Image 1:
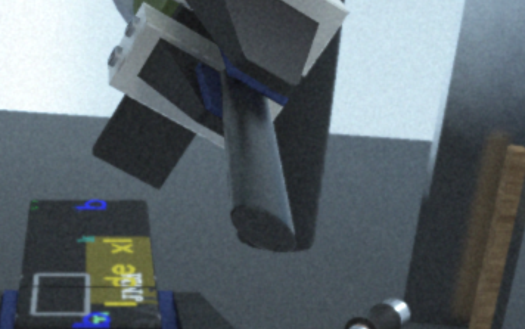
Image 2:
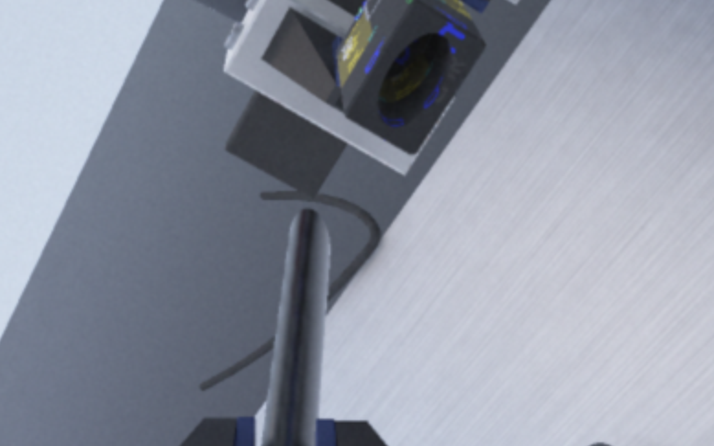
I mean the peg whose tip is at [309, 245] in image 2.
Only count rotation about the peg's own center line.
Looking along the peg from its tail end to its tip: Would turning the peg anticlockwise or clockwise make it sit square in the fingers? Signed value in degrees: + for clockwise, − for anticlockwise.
4

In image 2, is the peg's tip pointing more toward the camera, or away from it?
away

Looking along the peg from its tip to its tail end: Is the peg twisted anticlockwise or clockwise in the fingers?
clockwise

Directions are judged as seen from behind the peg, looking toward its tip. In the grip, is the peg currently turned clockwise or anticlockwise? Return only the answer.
anticlockwise
